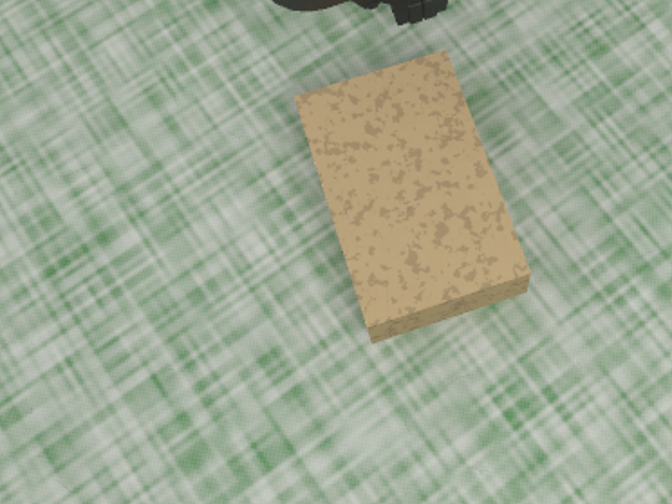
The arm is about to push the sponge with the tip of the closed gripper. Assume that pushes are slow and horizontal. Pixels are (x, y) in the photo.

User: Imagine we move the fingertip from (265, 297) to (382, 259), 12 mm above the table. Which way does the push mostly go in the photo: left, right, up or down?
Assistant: right

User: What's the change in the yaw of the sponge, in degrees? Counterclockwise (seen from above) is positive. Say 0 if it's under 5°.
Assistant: 17
